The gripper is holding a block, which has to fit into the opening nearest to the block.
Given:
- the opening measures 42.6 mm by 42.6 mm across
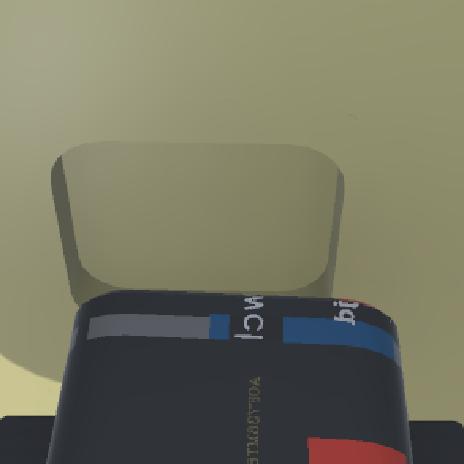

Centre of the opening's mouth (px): (198, 244)
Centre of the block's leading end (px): (235, 368)
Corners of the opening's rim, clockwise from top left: (42, 140), (350, 145), (327, 329), (76, 323)
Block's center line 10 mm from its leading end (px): (232, 442)
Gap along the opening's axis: 1.70 cm
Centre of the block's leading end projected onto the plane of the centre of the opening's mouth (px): (236, 270)
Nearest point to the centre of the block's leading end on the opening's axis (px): (192, 341)
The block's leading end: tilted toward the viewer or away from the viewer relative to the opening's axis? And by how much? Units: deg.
6 degrees toward
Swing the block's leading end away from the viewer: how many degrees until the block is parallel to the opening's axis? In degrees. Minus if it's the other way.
6
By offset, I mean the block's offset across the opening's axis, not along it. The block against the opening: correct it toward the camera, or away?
toward the camera
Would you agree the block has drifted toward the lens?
No
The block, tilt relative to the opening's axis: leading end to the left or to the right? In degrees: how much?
1 degree right
